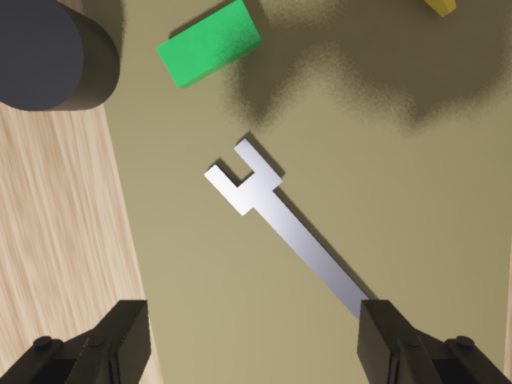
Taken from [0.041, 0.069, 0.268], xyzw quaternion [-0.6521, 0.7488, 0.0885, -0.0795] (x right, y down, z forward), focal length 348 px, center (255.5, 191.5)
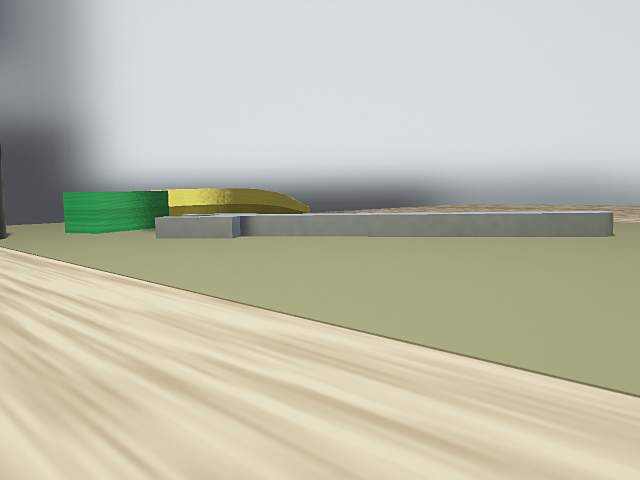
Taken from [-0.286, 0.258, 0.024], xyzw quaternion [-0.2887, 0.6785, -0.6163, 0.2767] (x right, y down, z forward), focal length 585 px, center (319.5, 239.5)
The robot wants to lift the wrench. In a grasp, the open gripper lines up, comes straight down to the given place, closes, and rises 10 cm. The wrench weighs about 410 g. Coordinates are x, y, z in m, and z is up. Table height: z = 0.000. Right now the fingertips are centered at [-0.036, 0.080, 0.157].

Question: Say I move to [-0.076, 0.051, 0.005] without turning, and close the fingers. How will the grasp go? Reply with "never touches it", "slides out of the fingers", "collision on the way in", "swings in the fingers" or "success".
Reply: success

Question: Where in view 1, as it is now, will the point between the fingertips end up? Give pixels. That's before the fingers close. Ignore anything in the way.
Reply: [296, 250]

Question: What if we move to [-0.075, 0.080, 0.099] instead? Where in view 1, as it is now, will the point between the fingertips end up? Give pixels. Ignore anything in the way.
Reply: [264, 323]

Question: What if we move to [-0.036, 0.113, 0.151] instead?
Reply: [168, 327]

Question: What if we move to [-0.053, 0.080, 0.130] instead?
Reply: [259, 323]

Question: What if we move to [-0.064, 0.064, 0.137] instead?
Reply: [299, 351]
